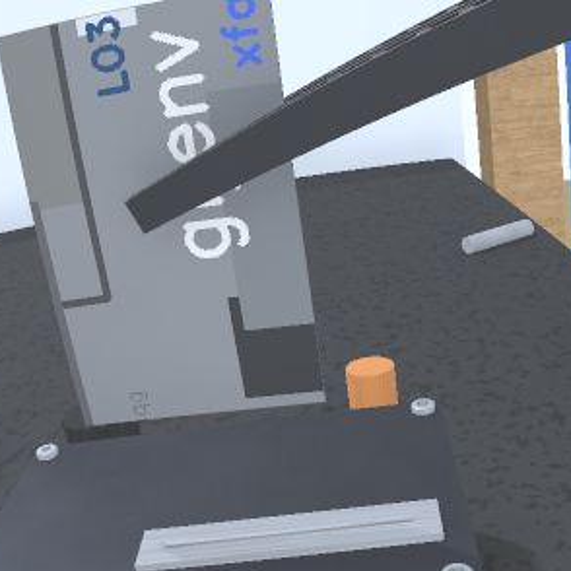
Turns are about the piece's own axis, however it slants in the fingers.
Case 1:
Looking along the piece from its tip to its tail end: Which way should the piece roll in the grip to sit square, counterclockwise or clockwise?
clockwise
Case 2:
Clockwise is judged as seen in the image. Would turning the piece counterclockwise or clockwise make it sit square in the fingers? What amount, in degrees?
counterclockwise, 3.1°
